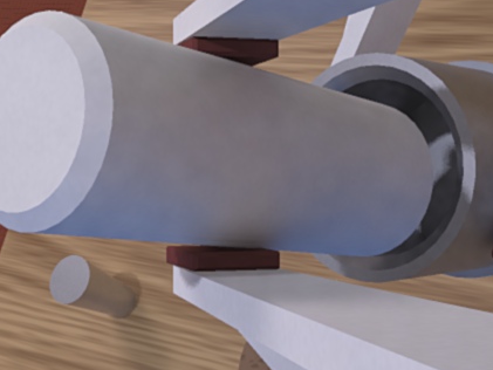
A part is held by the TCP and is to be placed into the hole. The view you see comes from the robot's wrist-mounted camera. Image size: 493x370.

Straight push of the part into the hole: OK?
No. Swing the part's back end 5° toward the bottom of the picture, pivoting on its tip. Move the part 2 mm toward the top of the picture. Then push it straight in.
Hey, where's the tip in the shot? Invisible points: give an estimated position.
[370, 180]
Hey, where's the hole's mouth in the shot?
[369, 167]
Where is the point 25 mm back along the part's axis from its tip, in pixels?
[271, 162]
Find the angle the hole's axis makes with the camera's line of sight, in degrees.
32
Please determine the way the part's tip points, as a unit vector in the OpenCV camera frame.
[0.64, 0.12, 0.76]
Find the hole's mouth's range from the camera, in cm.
16.0 cm
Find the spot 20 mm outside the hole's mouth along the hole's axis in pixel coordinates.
[292, 166]
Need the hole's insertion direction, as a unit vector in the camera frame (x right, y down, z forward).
[0.64, 0.03, 0.77]
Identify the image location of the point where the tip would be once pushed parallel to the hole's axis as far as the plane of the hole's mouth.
[374, 180]
